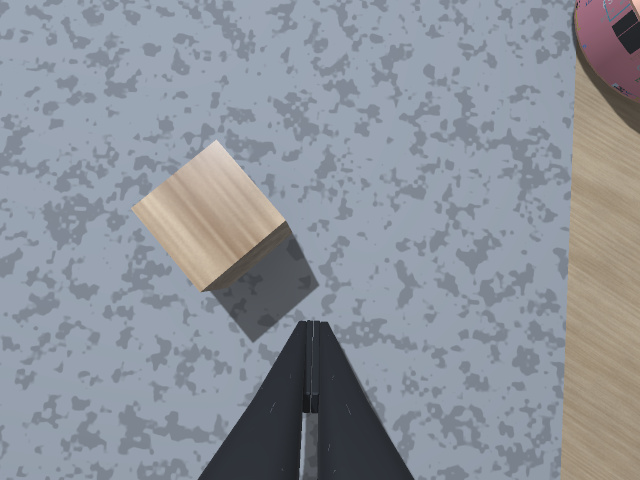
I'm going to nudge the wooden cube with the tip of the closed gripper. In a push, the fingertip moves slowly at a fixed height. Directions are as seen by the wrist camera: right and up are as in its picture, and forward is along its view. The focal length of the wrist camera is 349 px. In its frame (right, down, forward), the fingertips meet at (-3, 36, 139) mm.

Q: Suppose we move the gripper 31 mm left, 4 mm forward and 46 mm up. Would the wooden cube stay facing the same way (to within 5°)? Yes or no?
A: No
